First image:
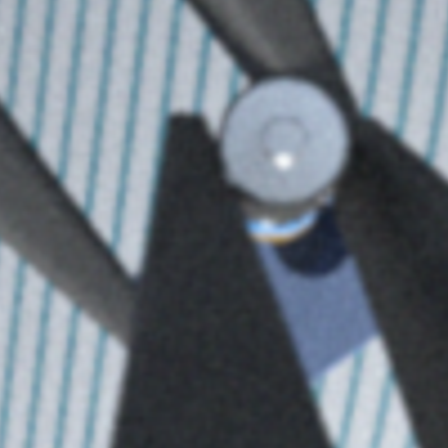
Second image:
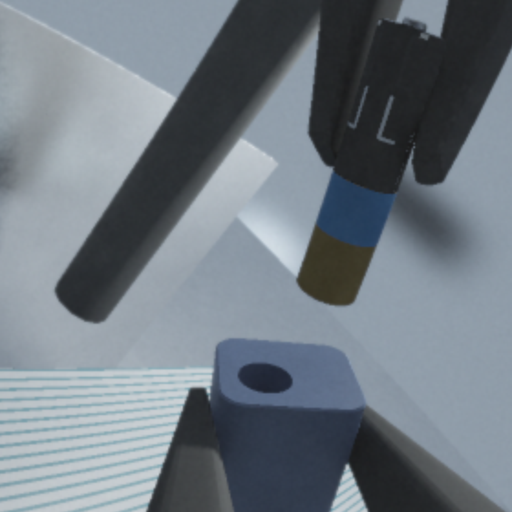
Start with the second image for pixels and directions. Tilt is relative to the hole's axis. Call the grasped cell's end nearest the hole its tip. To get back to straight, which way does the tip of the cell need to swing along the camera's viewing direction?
Toward the camera
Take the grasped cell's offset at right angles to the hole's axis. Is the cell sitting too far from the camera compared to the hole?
No
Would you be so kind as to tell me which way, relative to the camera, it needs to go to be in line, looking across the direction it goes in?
Away from the camera
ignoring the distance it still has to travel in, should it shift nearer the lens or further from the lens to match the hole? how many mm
further from the lens, 7 mm
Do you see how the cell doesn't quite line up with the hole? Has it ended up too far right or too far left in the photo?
It's ended up too far right.
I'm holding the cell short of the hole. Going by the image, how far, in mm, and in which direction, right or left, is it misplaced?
8 mm, right
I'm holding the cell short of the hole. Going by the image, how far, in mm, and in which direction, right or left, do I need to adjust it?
8 mm, left
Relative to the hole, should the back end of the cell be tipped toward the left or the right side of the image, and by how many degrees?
Toward the left side, 8 degrees
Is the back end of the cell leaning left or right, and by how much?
Right, 8°
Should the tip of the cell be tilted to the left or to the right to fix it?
The tip should be tilted to the right.
